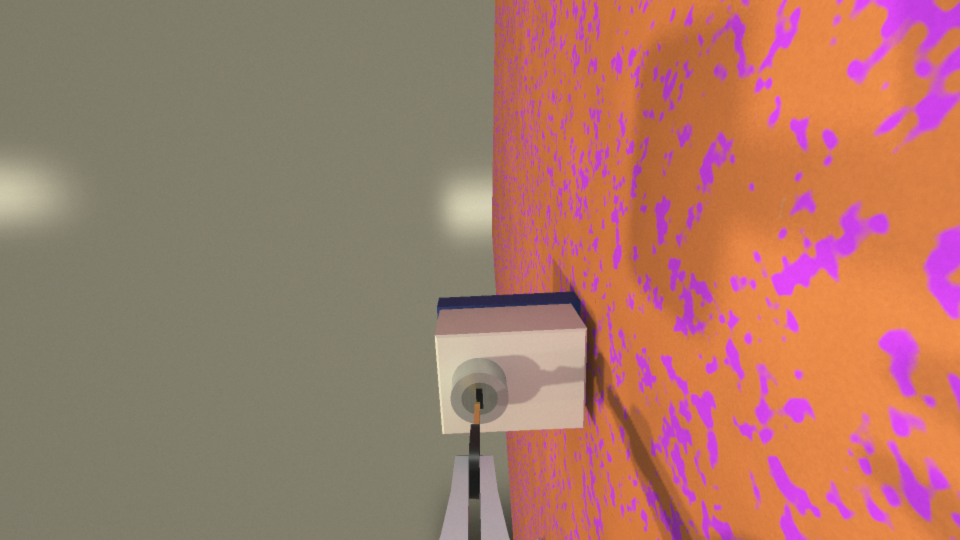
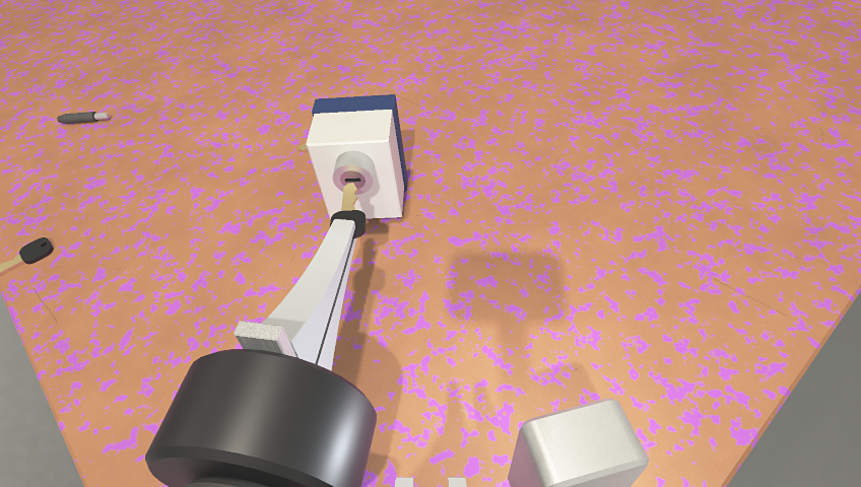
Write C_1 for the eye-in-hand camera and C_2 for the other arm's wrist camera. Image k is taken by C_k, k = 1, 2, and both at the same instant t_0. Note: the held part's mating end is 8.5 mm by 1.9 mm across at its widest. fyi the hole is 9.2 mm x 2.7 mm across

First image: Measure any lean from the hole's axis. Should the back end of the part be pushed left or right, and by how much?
Right, 2°

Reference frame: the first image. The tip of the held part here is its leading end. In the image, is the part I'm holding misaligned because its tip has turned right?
Yes

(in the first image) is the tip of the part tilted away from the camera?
yes

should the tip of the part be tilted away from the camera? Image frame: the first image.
no

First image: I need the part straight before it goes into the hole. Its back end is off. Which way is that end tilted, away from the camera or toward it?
Toward the camera.

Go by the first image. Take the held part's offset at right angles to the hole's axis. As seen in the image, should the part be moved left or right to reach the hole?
Right

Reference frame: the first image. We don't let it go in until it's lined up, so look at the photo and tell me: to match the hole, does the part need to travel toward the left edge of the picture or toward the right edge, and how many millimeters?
Toward the right edge, 0.8 mm
